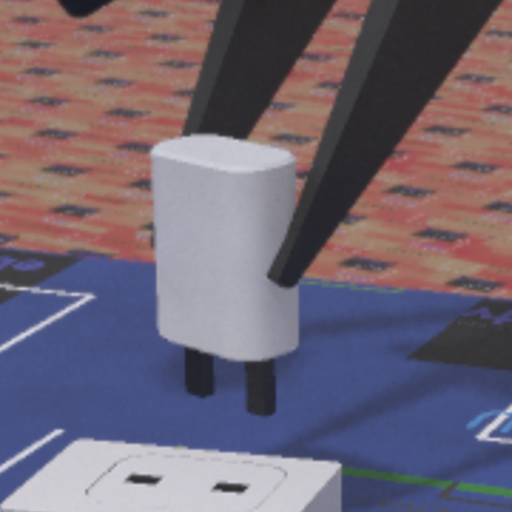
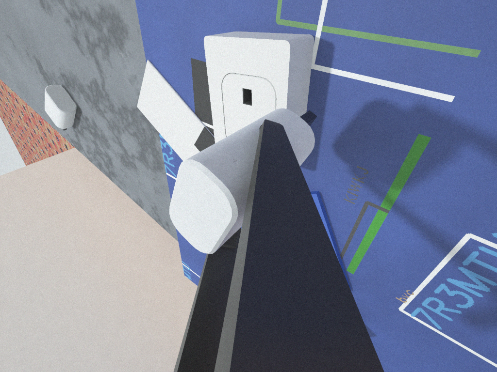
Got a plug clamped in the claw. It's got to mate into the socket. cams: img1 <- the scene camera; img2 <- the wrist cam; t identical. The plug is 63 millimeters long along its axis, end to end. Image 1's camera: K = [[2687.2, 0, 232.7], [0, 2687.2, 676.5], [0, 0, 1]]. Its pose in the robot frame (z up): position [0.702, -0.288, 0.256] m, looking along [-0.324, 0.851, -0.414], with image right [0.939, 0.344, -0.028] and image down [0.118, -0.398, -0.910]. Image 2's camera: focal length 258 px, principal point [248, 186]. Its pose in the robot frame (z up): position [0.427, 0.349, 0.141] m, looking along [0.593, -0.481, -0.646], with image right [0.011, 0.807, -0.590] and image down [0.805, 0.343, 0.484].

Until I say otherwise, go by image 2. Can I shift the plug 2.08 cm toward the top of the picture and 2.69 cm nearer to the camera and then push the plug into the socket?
No. That move goes the wrong way. Roll the plug 28° anticlockwise, as seen from its back end. Shift the plug 2.08 cm toward the top of the picture and 2.69 cm further from the camera. Then guide it straight in.
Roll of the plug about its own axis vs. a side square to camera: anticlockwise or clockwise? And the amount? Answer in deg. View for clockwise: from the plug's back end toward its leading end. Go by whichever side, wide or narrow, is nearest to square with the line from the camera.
Anticlockwise, 15°
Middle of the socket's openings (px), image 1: [186, 483]
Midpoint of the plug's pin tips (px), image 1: [230, 403]
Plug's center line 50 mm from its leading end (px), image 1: [224, 205]
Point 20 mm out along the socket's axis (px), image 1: [183, 403]
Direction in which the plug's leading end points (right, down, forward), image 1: [0.03, 0.91, 0.41]
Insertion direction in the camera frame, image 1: [0.03, 0.91, 0.41]
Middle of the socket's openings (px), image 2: [247, 117]
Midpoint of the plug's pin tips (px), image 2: [297, 137]
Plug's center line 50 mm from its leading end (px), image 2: [225, 192]
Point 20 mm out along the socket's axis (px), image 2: [223, 130]
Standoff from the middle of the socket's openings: 0.86 cm
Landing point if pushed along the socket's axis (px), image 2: [305, 130]
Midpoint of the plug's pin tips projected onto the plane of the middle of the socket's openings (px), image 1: [231, 436]
